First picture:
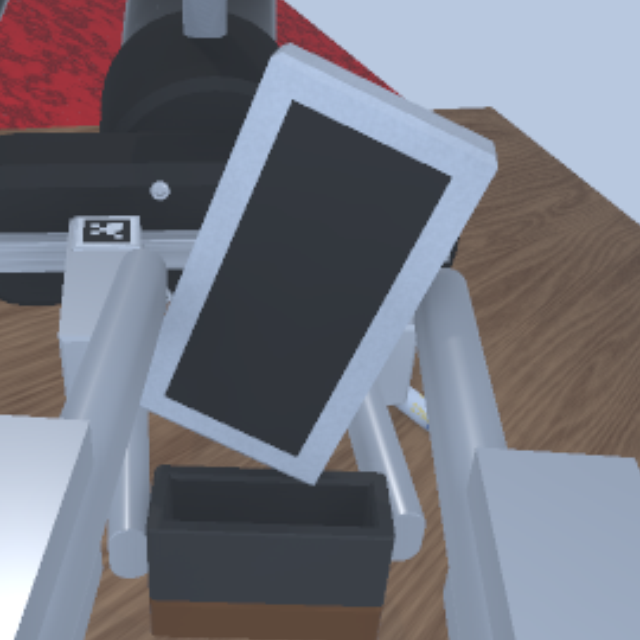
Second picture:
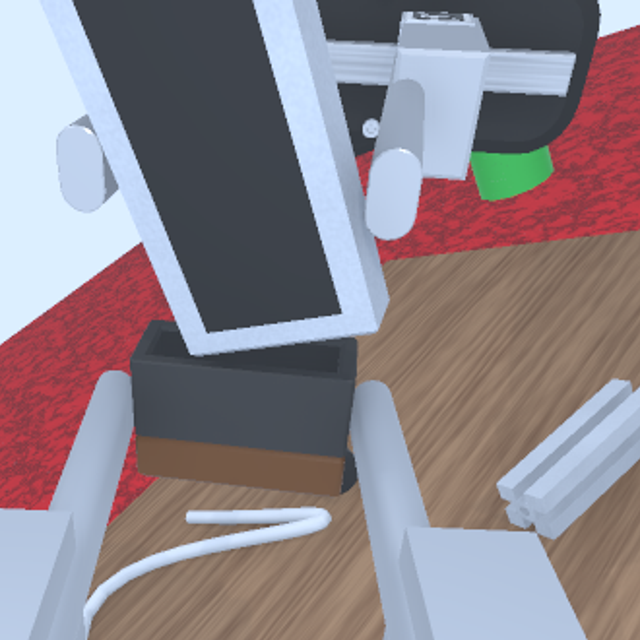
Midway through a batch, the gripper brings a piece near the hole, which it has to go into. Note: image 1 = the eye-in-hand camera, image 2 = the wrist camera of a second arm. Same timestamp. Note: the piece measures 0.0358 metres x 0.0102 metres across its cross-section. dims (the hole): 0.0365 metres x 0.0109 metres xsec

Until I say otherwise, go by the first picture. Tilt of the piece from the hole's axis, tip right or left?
Left
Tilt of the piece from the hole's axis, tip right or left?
Left
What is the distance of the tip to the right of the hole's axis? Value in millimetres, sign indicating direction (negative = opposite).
-9
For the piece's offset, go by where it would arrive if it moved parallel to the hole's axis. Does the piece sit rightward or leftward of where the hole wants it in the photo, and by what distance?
Leftward, 9 mm
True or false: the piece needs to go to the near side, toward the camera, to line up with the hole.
True
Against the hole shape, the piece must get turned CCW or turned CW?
CCW
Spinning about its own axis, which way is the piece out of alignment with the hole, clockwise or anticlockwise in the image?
It's out clockwise.
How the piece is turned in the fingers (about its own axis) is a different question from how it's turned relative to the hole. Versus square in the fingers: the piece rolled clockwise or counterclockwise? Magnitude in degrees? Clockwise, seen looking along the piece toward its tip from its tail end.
Clockwise, 8°
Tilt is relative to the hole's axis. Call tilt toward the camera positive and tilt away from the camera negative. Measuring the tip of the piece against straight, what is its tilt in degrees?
+2°
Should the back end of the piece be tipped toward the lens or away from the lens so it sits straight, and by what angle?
Toward the lens, 2°
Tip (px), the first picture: [226, 432]
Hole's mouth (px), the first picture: [271, 499]
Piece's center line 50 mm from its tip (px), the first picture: [344, 192]
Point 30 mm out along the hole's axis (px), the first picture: [279, 361]
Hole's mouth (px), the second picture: [246, 348]
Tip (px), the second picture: [288, 333]
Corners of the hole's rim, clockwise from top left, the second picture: [162, 327], [340, 343], [338, 370], [149, 352]
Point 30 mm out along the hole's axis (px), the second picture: [251, 195]
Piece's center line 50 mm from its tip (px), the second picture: [188, 36]
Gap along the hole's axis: 8 mm
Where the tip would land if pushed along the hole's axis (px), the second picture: [285, 373]
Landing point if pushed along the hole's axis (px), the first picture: [225, 467]
